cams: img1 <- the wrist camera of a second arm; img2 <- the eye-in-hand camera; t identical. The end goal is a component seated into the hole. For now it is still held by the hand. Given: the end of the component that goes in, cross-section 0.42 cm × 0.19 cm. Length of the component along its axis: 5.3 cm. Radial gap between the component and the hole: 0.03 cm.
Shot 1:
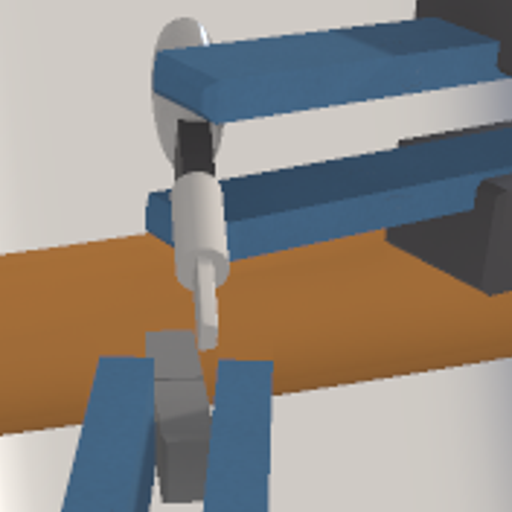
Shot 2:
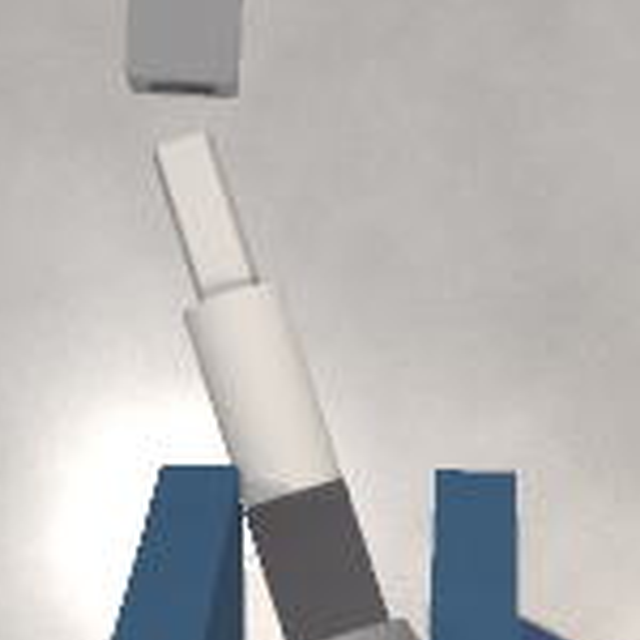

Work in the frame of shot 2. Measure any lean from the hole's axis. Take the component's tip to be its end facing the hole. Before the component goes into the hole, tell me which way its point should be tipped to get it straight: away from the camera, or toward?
Toward
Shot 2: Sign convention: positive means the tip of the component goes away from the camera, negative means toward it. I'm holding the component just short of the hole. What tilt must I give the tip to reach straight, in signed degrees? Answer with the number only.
-3.1
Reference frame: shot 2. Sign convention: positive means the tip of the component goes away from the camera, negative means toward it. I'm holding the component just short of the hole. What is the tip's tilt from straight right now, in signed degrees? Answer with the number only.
3.1
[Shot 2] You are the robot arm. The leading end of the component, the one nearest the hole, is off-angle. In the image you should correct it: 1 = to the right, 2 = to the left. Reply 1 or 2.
1
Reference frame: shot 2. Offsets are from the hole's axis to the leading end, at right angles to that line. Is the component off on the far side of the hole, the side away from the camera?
No
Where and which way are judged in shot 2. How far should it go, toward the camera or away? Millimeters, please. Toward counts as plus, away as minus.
-4.6 mm
